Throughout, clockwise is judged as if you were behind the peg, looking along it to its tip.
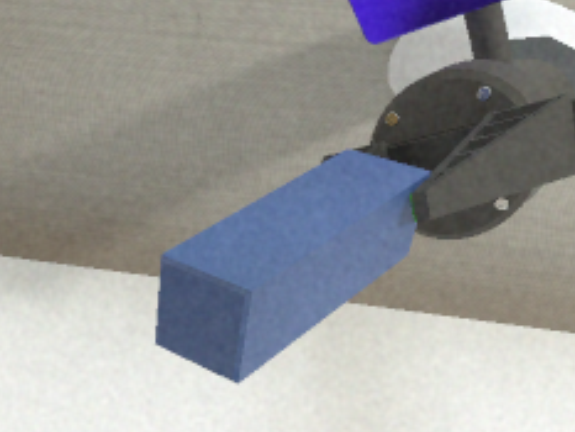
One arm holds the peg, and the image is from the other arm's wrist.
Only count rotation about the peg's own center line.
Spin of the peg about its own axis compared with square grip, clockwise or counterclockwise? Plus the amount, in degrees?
27° counterclockwise
